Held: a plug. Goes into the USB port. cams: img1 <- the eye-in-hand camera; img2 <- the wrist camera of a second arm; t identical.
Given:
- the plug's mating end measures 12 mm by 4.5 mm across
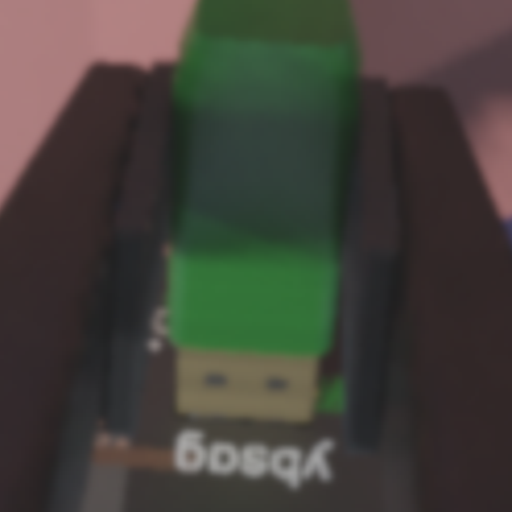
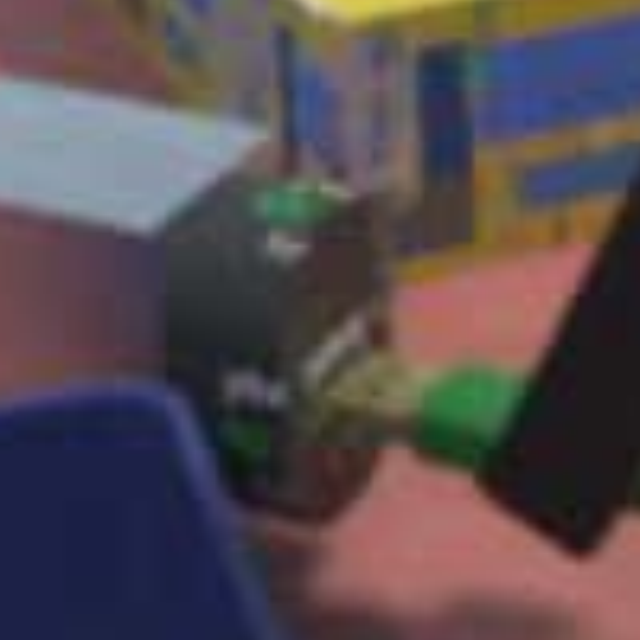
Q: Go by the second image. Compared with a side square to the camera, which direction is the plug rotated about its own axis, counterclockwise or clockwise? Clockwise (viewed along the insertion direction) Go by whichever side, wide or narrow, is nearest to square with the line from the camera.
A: counterclockwise
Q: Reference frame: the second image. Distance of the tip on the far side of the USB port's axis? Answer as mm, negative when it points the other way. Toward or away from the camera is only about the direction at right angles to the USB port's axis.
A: 0.0
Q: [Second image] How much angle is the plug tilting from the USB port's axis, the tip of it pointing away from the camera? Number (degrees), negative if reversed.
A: 0
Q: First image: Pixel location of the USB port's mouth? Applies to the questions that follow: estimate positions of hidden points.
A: (245, 398)
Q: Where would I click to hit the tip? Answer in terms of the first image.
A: (245, 397)
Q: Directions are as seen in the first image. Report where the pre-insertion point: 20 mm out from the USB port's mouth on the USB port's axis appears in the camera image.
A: (256, 262)
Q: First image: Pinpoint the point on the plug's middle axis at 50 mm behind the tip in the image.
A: (273, 13)
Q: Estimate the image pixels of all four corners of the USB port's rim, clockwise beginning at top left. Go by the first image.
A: (178, 369), (316, 379), (314, 427), (173, 417)
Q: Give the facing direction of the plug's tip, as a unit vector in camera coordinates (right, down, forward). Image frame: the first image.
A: [-0.07, 0.73, 0.68]
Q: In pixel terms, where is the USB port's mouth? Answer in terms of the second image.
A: (343, 388)
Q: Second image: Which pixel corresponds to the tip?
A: (344, 388)
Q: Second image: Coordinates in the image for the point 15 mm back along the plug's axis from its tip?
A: (459, 414)
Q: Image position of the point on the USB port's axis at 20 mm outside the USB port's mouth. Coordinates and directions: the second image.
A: (496, 424)
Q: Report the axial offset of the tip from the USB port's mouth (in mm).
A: 0.2 mm
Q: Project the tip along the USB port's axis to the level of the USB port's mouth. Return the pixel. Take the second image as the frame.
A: (343, 388)
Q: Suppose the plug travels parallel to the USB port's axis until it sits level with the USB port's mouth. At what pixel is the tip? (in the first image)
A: (245, 398)
